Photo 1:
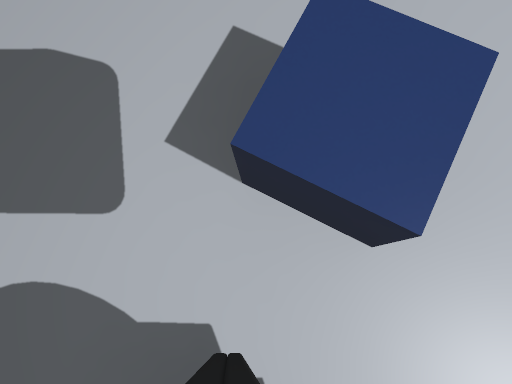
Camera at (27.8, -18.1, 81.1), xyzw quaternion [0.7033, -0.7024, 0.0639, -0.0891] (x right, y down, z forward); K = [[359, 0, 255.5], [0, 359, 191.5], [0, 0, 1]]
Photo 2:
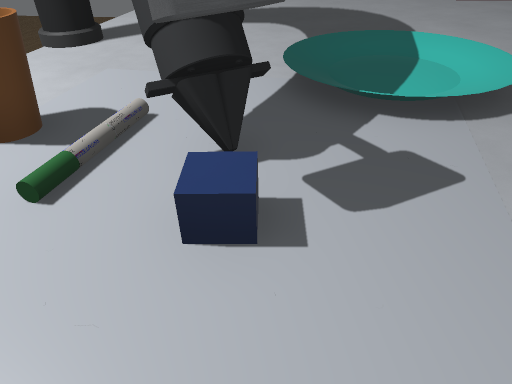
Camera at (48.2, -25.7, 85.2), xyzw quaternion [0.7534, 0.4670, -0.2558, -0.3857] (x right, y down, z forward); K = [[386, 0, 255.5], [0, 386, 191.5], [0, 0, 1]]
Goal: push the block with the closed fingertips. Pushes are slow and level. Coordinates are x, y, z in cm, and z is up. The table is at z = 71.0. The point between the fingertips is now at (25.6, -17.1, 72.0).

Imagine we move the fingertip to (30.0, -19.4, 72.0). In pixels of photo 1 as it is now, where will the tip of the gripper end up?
(318, 185)

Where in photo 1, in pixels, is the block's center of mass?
(349, 128)

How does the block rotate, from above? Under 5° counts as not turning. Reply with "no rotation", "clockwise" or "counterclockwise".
no rotation
